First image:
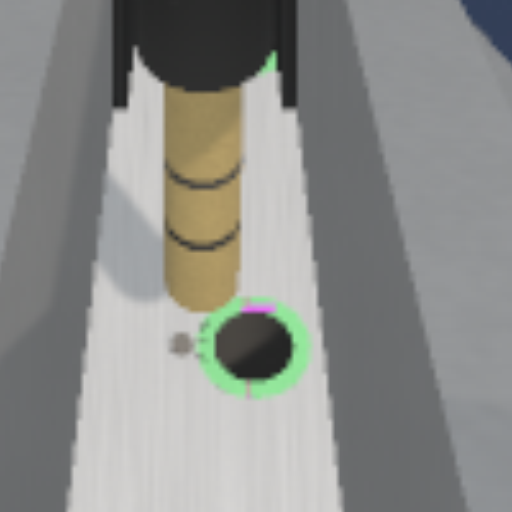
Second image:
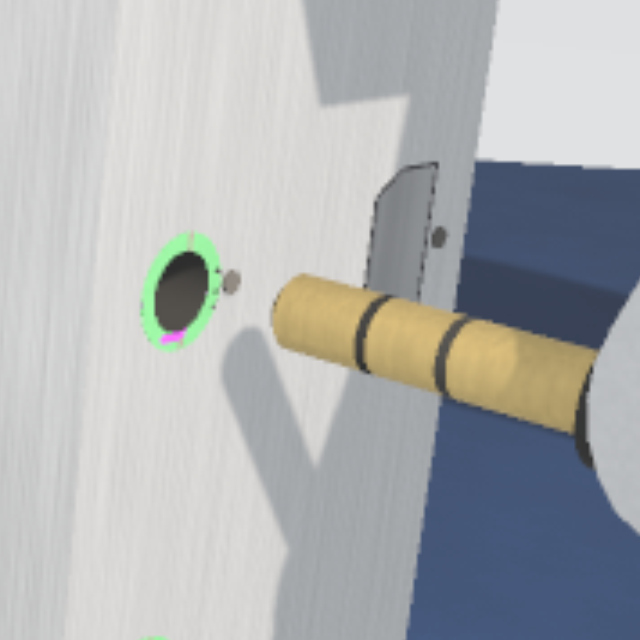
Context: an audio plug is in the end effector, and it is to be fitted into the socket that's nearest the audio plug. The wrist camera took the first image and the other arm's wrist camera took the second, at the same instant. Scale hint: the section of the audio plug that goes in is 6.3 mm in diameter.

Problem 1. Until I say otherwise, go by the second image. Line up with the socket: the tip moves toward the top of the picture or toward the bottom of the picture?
down
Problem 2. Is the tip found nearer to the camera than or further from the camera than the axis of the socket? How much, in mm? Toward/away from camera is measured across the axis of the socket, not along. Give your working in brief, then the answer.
The second image: tip at (288, 309), socket at (181, 292)
The first image: tip at (201, 287), socket at (253, 346)
Let g be the gap along the axis, d the offset away from the second image's camera, and s the offset downward in the second image
s ≈ -1.1 mm
In the second image it looks 8.8 mm out along the axis: 0.79 g + 0.61 d = 8.8
In the first image it looks -4.5 mm across the axis (right is positive): -0.96 d + 0.27 s = -4.5
Solving: g = 7.8 mm, d = 4.4 mm
=> 4.4 mm further
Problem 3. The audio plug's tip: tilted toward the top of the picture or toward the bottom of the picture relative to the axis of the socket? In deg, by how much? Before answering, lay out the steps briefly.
Tip at (288, 309)
20 mm back along its center line: (497, 367)
If it were straight, that would be at (497, 370)
The difference has a component of 2.8 px toward the top of the picture
At about 13.3 px/mm, that's 2.8 / 13.3 = 0.2 mm
Its tail end leans asin(0.2 / 20) = 1° that way, so its tip points toward the bottom of the picture
=> 1° down
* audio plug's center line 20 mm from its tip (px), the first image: (203, 128)
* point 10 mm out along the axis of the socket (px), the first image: (255, 272)
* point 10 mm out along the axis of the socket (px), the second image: (277, 320)
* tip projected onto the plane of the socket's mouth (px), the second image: (215, 288)
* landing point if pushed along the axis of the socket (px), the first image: (201, 343)
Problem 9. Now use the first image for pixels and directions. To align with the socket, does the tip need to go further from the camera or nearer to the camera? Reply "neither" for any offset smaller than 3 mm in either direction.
neither
